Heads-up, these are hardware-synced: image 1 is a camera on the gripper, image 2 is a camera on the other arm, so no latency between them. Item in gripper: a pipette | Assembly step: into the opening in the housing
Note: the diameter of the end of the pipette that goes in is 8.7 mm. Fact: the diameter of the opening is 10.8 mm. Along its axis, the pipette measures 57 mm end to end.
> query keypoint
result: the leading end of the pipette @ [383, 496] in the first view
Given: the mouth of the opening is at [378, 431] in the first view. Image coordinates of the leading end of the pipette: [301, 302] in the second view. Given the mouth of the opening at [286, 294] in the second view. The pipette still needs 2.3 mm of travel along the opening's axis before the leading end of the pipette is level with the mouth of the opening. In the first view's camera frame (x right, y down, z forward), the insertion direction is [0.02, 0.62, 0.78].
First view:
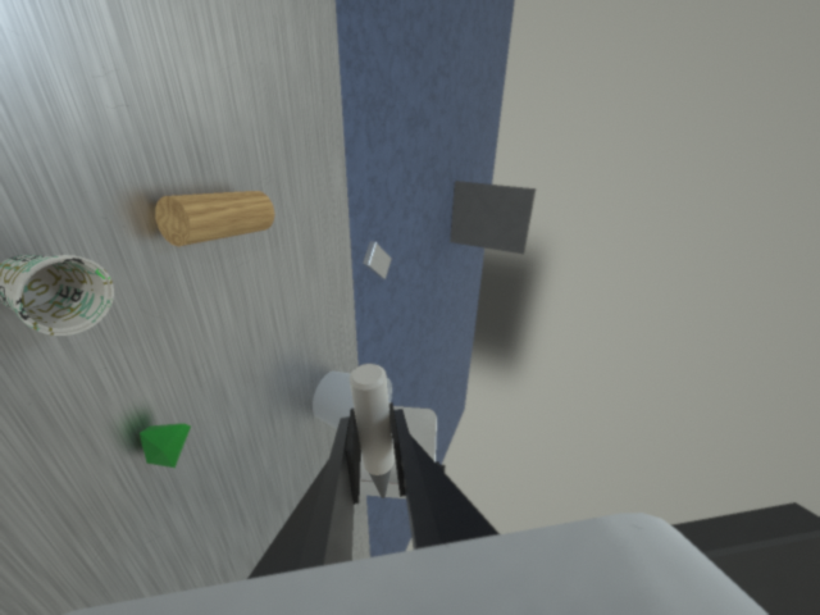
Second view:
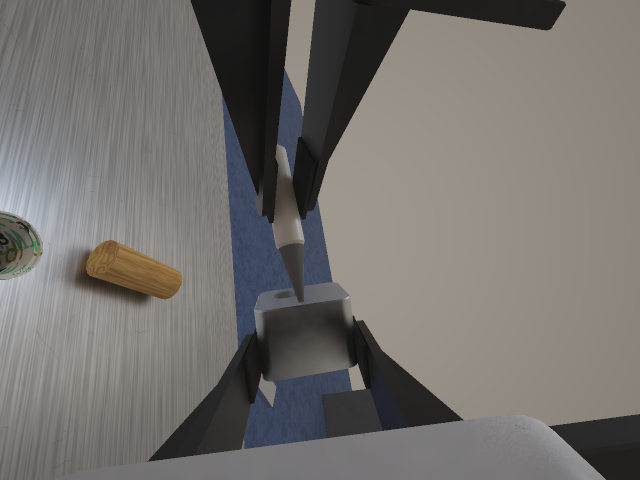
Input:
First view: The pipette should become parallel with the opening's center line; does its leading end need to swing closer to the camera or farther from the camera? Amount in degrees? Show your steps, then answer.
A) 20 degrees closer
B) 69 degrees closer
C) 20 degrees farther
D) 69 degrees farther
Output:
Leading end at [383, 496]
50 mm back along its center line: [369, 393]
If it were straight, that would be at [370, 453]
The difference has a component of 62.3 px farther from the camera
At about 3.71 px/mm, that's 62.3 / 3.71 = 16.8 mm
Its tail end leans asin(16.8 / 50) = 20° that way, so its leading end points closer to the camera
Answer: C
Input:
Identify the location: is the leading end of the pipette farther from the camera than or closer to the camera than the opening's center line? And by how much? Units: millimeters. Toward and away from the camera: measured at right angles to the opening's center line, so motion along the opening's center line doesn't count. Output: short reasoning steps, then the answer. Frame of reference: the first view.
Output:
The first view: leading end at [383, 496], opening at [378, 431]
The second view: leading end at [301, 302], opening at [286, 294]
Let g be the gap along the axis, d the offset away from the first view's camera, and s the offset to the right in the first view
s ≈ -3.7 mm
In the first view it looks -21.1 mm out along the axis: 0.33 g + 0.94 d + 0.03 s = -21.1
In the second view it looks -3.1 mm out along the axis: 0.97 g + 0.22 d + 0.08 s = -3.1
Solving: g = 2.4 mm, d = -23.2 mm
Answer: 23.2 mm closer
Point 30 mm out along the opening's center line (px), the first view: [371, 400]
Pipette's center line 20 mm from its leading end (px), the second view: [290, 243]
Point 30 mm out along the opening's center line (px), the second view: [277, 219]
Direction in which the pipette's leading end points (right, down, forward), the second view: [0.21, 0.94, -0.29]
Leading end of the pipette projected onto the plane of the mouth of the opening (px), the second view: [302, 309]
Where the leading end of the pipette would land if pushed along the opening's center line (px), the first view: [383, 497]
